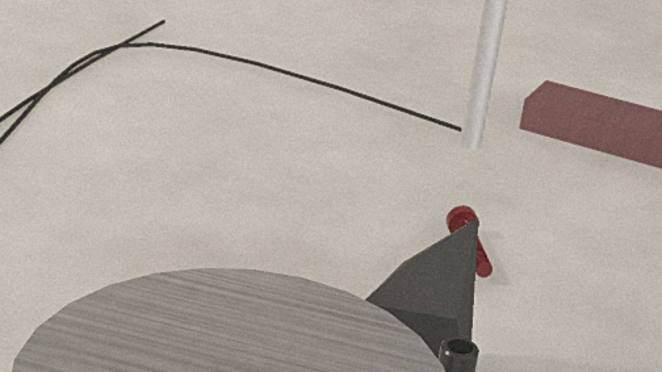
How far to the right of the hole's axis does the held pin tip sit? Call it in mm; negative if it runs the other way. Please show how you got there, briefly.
Tip at [470, 145], hole at [460, 346]
Gap along the axis ≈ 42.6 mm
Pushed straight in, it lands at [437, 340]
Its miss has a component of 23.4 px left
Scale that way ≈ 5.08 px/mm
Offset = 23.4 / 5.08 = 4.6 mm
So: -4.6
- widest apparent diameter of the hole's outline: 26 px
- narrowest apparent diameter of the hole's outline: 14 px
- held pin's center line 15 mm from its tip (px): [484, 68]
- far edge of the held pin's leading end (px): [471, 141]
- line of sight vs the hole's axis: 58°
